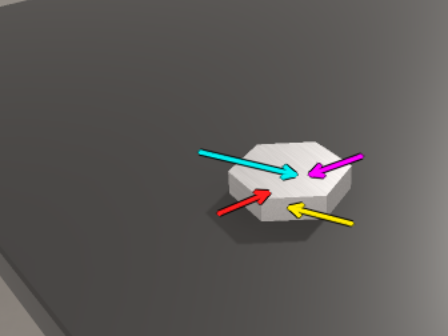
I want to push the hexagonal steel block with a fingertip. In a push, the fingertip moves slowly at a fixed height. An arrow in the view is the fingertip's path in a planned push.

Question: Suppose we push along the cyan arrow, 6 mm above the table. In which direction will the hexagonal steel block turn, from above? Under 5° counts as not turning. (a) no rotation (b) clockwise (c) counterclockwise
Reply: b
